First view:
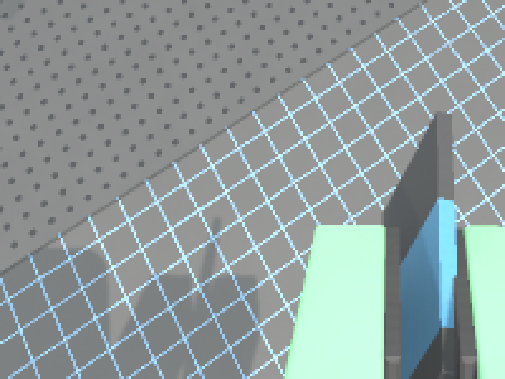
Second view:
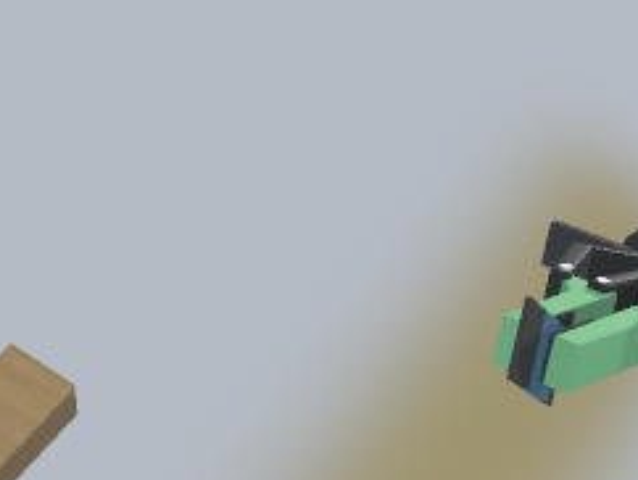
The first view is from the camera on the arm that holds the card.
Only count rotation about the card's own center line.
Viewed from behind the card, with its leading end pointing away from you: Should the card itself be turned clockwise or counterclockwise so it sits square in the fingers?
Counterclockwise
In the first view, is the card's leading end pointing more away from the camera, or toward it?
Away
